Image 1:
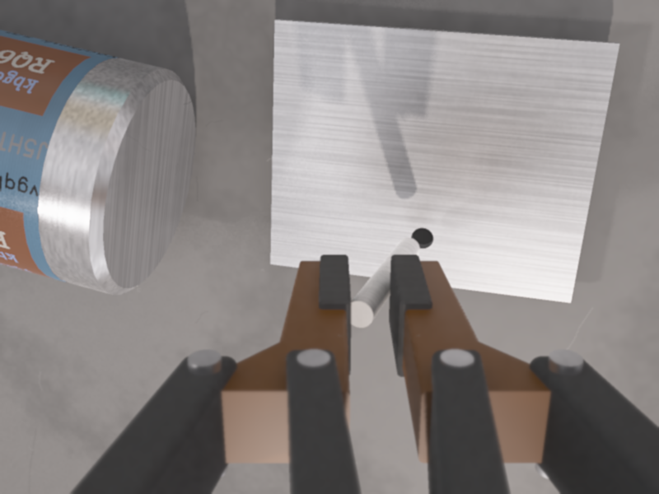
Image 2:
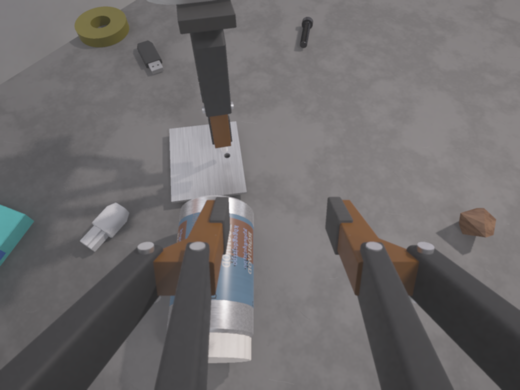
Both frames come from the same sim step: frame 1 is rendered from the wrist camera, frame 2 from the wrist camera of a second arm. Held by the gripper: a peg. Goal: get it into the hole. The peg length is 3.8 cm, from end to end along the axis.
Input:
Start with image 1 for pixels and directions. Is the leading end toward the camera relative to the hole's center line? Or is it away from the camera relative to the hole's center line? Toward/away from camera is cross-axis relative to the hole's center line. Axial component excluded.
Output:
Toward
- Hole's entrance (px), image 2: (227, 155)
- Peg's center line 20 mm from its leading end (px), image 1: (385, 279)
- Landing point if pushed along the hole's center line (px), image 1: (413, 231)

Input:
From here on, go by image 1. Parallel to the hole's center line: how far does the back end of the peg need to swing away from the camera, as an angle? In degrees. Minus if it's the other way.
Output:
1

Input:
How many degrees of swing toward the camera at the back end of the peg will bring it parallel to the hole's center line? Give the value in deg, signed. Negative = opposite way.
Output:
-1
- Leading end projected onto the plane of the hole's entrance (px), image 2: (225, 157)
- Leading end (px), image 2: (224, 150)
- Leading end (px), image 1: (408, 248)

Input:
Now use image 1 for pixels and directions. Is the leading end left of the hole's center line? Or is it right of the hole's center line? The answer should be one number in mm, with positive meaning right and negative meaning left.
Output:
-2
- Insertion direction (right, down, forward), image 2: [0.00, 0.49, 0.87]
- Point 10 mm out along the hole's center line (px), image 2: (226, 148)
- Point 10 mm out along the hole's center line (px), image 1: (418, 253)
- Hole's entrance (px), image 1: (422, 238)

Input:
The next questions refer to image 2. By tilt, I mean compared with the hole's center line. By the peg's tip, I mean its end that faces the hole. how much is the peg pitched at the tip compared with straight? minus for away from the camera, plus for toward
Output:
-7°

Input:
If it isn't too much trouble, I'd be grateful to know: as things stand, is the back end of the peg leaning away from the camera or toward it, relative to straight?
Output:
Toward
